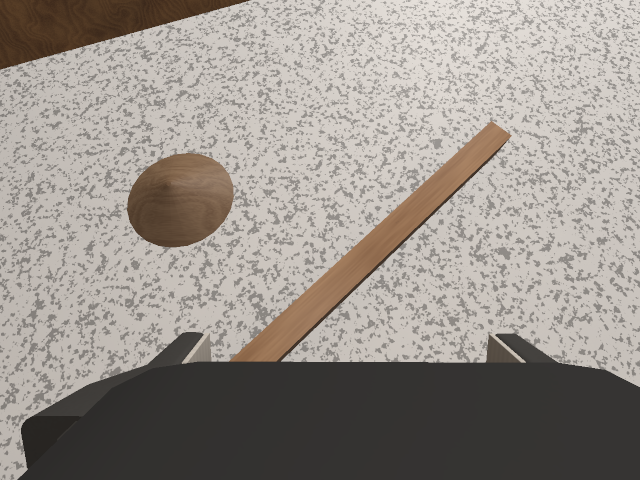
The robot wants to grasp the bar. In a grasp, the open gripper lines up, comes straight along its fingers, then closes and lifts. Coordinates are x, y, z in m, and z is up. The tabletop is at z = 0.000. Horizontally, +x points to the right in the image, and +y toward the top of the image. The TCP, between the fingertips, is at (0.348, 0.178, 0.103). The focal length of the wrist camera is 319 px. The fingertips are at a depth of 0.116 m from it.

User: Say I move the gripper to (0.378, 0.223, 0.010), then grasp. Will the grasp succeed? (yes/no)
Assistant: no

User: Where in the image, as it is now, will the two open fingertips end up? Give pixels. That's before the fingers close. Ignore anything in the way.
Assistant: (306, 284) and (452, 285)

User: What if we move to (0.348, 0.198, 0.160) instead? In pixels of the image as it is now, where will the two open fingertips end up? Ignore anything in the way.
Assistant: (138, 252) and (597, 253)

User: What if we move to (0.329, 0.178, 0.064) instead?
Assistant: (197, 354) and (406, 355)

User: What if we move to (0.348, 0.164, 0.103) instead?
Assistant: (206, 396) and (493, 397)

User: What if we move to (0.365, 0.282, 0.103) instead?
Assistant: (272, 120) and (483, 120)

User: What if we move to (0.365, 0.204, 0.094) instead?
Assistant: (266, 286) and (506, 287)

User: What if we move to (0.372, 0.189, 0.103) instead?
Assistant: (279, 320) and (545, 321)

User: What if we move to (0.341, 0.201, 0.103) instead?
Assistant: (199, 289) and (457, 290)

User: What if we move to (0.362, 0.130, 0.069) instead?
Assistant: (258, 476) and (502, 477)
